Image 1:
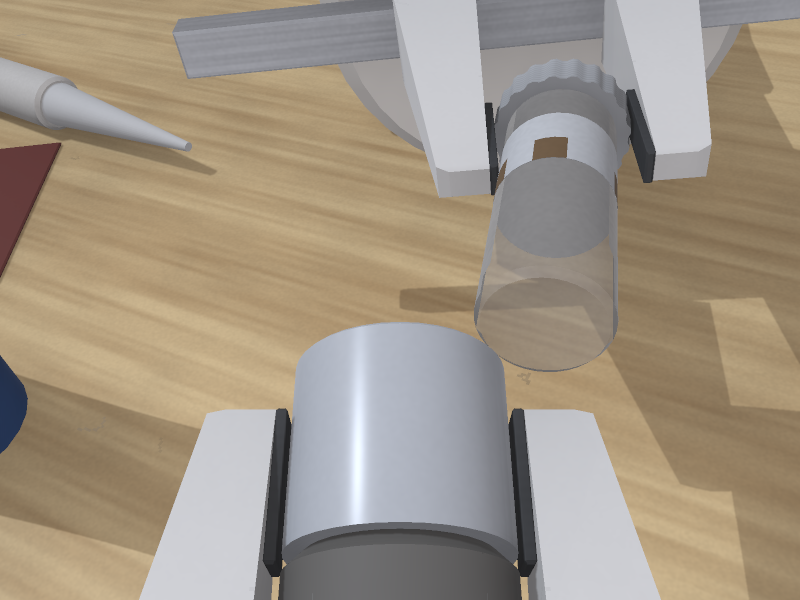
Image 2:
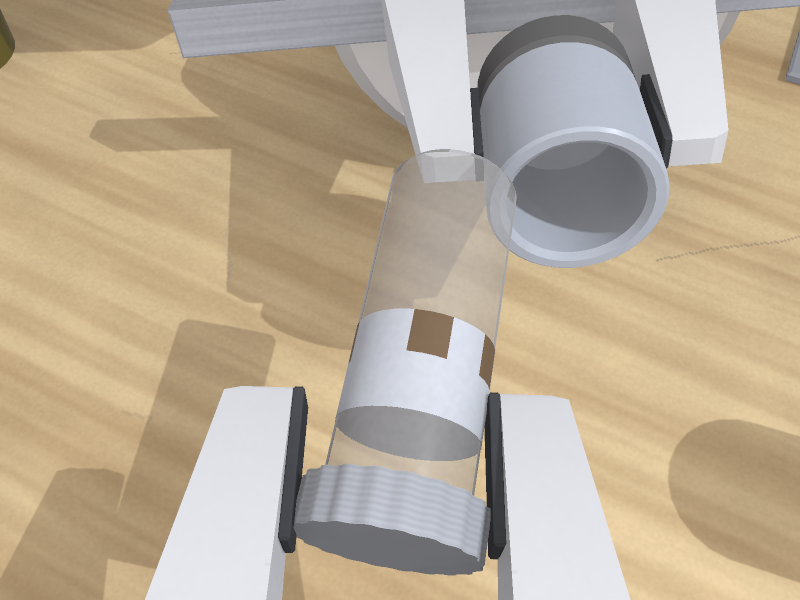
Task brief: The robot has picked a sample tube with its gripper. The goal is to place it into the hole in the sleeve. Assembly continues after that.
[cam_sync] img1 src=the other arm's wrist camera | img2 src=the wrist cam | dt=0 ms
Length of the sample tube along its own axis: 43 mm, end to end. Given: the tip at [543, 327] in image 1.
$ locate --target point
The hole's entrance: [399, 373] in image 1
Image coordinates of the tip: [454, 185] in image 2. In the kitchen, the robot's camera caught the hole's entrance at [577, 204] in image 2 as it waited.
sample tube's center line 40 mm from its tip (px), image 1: [561, 129]
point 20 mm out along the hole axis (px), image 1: [399, 226]
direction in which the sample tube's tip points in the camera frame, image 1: [-0.19, 0.66, -0.73]
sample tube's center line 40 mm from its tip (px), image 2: [391, 521]
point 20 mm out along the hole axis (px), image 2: [601, 323]
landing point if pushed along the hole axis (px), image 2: [454, 174]
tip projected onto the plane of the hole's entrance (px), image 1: [546, 346]
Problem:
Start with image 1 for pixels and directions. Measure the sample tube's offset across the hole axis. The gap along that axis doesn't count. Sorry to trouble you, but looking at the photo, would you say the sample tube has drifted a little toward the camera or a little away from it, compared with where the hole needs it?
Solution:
toward
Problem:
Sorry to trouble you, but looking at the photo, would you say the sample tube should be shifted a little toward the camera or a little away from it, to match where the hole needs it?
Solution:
away
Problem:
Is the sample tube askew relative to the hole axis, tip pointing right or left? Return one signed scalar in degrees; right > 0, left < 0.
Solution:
-9
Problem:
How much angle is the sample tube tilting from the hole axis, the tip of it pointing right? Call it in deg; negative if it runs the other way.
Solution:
-9
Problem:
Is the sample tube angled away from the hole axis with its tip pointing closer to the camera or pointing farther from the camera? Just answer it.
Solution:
closer
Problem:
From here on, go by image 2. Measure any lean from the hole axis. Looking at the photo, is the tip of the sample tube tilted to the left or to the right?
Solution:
To the right.
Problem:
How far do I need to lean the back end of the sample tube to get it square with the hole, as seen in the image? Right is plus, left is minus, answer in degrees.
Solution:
12°
